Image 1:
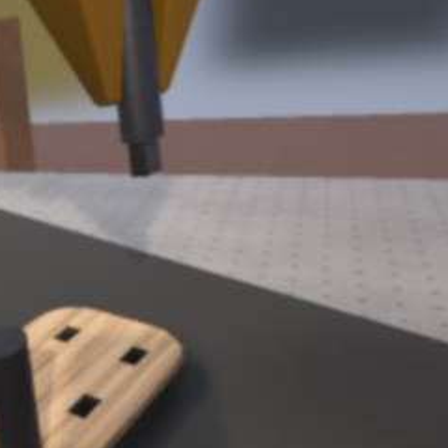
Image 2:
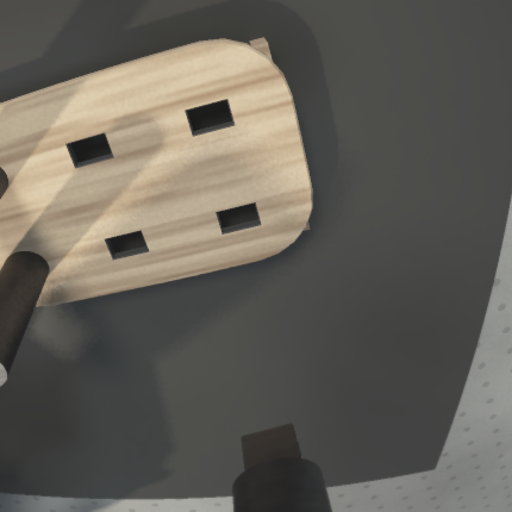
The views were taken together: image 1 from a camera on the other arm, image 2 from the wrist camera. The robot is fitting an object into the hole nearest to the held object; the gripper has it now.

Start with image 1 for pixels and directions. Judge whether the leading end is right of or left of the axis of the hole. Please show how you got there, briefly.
Leading end at (146, 174), hole at (133, 355)
Gap along the axis ≈ 51.6 mm
Pushed straight in, it lands at (150, 360)
Its miss has a component of 16.1 px right
Scale that way ≈ 3.78 px/mm
Offset = 16.1 / 3.78 = 4.3 mm
So: right
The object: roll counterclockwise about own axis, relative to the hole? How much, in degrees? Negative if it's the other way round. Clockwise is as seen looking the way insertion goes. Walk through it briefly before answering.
Across its leading end, its midline runs from (138, 174) to (155, 173)
Matched to the hole, that would run from (138, 174) to (154, 173)
So it's rolled about 2° counterclockwise
So: 2
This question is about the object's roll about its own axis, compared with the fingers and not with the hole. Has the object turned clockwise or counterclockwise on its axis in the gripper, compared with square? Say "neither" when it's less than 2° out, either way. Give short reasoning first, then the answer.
Across its leading end, its midline runs from (138, 174) to (155, 173)
Square in the fingers, that would run from (140, 173) to (153, 174)
So it's rolled about 20° counterclockwise
So: counterclockwise
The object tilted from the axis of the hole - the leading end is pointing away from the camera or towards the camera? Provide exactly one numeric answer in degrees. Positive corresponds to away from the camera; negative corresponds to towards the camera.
-6
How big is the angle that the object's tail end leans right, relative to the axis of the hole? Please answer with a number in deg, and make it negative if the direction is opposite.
-5
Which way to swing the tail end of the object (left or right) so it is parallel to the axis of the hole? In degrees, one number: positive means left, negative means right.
-5
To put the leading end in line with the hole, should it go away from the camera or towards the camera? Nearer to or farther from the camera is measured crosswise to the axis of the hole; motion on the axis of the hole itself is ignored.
away
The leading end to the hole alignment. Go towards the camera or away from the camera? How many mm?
2.3 mm away
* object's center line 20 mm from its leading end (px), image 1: (136, 81)
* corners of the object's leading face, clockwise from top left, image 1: (131, 178), (145, 170), (161, 170), (148, 177)
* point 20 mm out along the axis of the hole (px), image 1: (131, 291)
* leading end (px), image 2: (270, 439)
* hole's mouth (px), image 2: (238, 218)
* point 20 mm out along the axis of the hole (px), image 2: (246, 275)
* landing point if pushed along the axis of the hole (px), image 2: (244, 238)
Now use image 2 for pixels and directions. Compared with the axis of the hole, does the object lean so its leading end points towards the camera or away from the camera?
away
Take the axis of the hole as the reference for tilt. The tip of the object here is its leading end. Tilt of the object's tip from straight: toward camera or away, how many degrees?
Away, 8°
